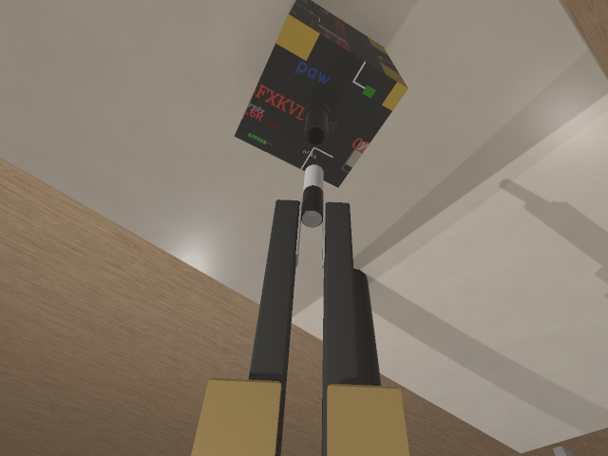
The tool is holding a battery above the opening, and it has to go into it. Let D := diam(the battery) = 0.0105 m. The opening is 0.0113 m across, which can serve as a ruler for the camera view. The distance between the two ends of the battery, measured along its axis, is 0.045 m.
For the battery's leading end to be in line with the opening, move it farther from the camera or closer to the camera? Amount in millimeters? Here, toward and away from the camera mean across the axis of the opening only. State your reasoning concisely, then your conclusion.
Leading end at (314, 172), opening at (315, 136)
Gap along the axis ≈ 24.0 mm
Pushed straight in, it lands at (315, 153)
Its miss has a component of 17.0 px farther from the camera
Scale that way ≈ 1.52 px/mm
Offset = 17.0 / 1.52 = 11.2 mm
Answer: 11.2 mm closer

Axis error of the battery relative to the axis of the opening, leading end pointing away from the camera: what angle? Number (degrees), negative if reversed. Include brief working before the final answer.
Leading end at (314, 172)
30 mm back along its center line: (312, 202)
If it were straight, that would be at (312, 202)
The difference has a component of 0.0 px farther from the camera
At about 1.66 px/mm, that's 0.0 / 1.66 = 0.0 mm
Its back end leans asin(0.0 / 30) = 0° that way
Answer: 0
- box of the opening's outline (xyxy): [306, 127, 325, 145]
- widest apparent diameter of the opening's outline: 19 px
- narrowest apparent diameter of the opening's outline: 18 px
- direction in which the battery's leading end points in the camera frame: [0.03, -0.60, 0.80]
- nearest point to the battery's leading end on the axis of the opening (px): (315, 154)
